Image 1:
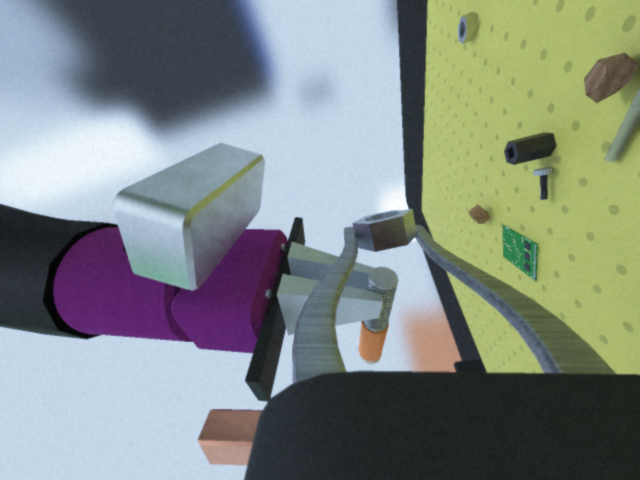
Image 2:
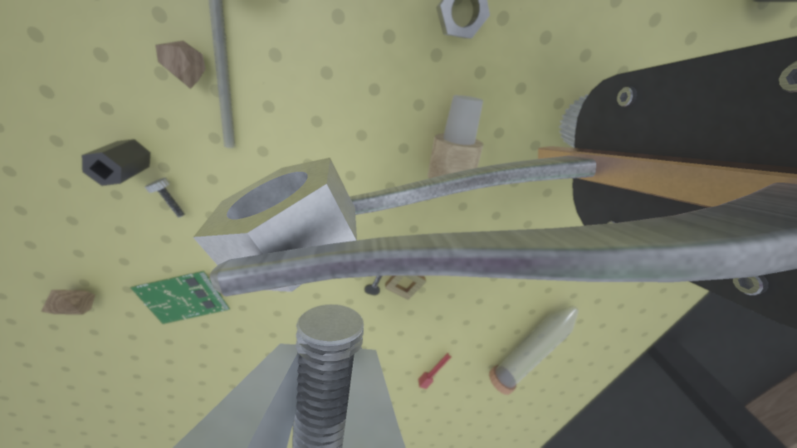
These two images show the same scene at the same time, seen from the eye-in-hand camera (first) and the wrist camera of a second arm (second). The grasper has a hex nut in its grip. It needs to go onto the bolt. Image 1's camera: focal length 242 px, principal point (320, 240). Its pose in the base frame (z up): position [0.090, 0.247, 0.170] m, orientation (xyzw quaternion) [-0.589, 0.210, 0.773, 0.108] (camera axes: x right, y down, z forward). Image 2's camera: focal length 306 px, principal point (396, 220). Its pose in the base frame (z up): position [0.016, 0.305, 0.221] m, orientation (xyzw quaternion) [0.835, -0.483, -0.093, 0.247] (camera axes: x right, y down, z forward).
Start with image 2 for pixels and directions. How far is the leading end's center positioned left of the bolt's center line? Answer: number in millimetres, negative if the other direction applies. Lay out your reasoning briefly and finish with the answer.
Leading end at (302, 245), bolt at (331, 320)
Gap along the axis ≈ 18.0 mm
Pushed straight on, it lands at (299, 317)
Its miss has a component of 32.0 px left
Scale that way ≈ 4.42 px/mm
Offset = 32.0 / 4.42 = 7.2 mm
Final answer: +7.2

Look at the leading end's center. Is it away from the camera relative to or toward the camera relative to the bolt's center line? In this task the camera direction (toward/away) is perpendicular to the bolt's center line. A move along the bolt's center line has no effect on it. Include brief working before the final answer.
Image 2: leading end at (302, 245), bolt at (331, 320)
Image 1: leading end at (387, 242), bolt at (383, 276)
Let g be the gap along the axis, d the offset away from image 2's camera, and s the offset to the right in image 2
s ≈ -7.2 mm
In image 2 it looks 15.5 mm out along the axis: 0.83 g + 0.56 d + 0.03 s = 15.5
In image 1 it looks -1.3 mm across the axis (right is positive): 0.92 d + 0.38 s = -1.3
Solving: g = 17.9 mm, d = 1.6 mm
Final answer: away

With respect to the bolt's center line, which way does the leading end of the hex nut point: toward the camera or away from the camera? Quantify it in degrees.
12° away

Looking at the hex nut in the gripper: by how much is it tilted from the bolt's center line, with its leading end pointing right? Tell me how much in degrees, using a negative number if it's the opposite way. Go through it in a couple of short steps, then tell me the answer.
Leading end at (302, 245)
10 mm back along its center line: (277, 208)
If it were straight, that would be at (303, 201)
The difference has a component of 25.0 px left
At about 5.13 px/mm, that's 25.0 / 5.13 = 4.9 mm
Its rear end leans asin(4.9 / 10) = 29° that way, so its leading end points right
Final answer: +29
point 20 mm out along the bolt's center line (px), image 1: (388, 249)
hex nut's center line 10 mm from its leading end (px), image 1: (383, 223)
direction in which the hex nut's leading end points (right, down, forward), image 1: [0.25, 0.95, 0.20]
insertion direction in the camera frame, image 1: [0.05, 0.75, 0.65]
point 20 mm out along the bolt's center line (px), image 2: (336, 240)
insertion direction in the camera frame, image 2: [-0.12, 0.96, 0.26]
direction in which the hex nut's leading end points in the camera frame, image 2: [0.33, 0.79, 0.51]
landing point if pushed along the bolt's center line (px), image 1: (382, 266)

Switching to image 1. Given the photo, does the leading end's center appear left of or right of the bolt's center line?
left
